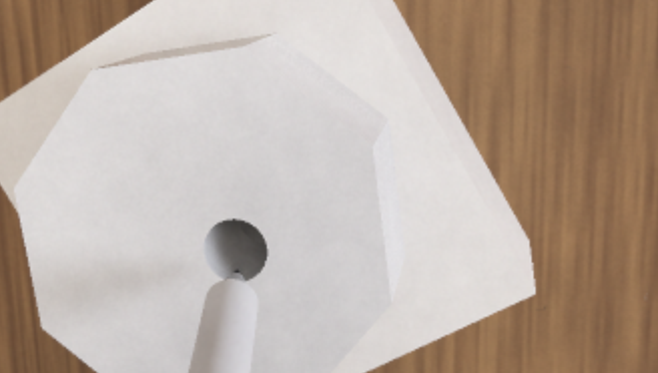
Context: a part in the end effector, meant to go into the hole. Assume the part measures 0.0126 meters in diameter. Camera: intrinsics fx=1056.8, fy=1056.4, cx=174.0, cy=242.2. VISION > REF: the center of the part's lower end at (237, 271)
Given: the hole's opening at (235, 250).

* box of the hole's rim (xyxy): [203, 219, 267, 282]
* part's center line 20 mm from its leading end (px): (231, 305)
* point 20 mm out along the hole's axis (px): (216, 272)
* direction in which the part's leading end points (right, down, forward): [0.12, -0.37, 0.92]
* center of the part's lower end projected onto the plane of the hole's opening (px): (243, 263)
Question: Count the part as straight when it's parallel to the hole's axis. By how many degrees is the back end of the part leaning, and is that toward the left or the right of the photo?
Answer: 9°, toward the right.
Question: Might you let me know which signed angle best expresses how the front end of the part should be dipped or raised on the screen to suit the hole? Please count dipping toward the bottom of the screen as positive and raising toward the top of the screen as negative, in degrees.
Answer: +6°
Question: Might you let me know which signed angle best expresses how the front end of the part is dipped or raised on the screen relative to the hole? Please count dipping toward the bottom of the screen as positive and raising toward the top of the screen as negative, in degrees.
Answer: -6°
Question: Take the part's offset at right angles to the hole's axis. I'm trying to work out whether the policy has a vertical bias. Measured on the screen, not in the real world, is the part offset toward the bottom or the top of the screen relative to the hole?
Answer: Bottom
